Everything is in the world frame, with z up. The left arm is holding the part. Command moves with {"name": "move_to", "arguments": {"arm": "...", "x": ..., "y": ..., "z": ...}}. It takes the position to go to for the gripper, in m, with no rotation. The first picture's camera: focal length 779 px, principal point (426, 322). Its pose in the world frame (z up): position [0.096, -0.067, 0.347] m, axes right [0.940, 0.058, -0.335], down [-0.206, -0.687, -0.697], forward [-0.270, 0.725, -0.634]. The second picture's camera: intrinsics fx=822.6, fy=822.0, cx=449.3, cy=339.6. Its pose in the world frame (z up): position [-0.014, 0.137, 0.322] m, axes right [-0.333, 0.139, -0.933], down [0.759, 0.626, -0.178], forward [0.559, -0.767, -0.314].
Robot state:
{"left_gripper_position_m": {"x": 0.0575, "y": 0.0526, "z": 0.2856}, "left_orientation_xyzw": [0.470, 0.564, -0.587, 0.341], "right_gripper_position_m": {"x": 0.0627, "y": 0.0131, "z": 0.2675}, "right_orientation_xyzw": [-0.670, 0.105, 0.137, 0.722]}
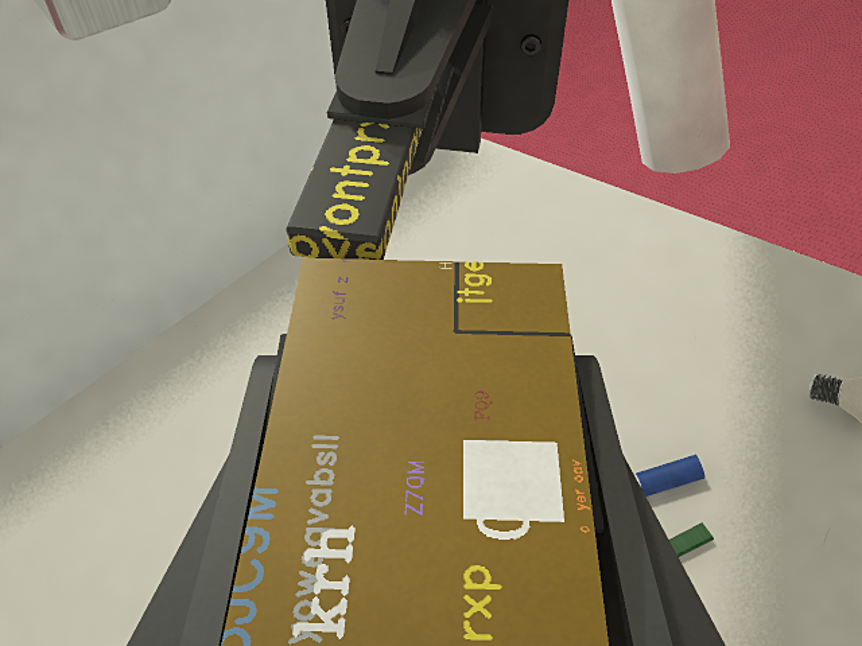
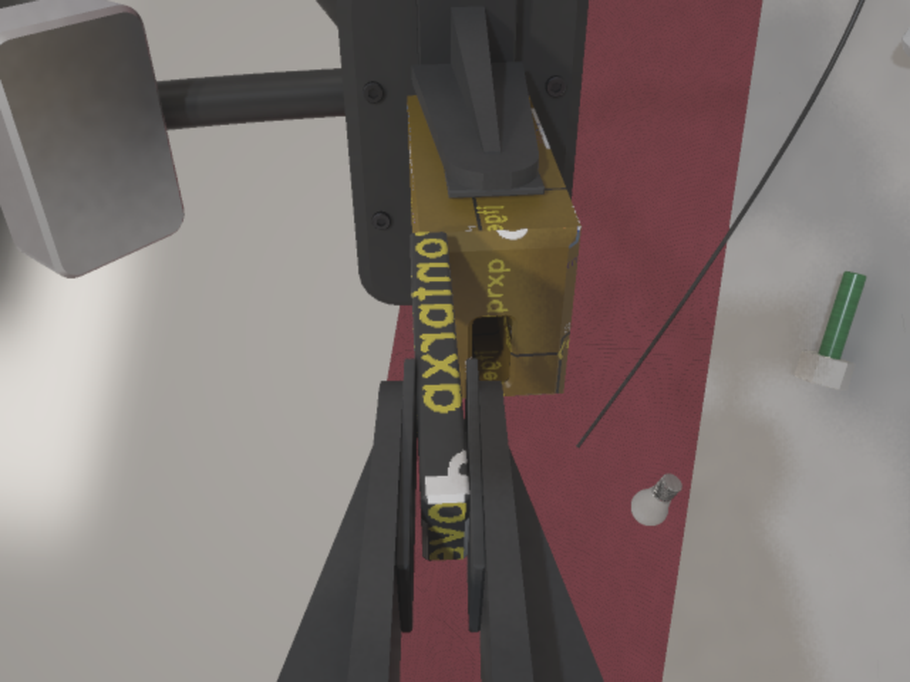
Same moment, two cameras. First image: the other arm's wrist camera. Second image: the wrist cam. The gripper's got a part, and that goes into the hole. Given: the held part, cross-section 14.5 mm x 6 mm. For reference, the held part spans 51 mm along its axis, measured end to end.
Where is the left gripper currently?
{"x": 0.0575, "y": 0.0526, "z": 0.2856}
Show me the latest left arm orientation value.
[0.470, 0.564, -0.587, 0.341]
